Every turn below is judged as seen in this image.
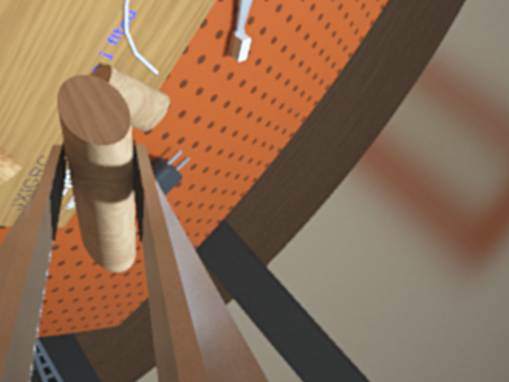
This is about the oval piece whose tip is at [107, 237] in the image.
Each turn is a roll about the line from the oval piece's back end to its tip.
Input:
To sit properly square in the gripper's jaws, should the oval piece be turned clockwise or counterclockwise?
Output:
clockwise

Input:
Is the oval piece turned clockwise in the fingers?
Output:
no
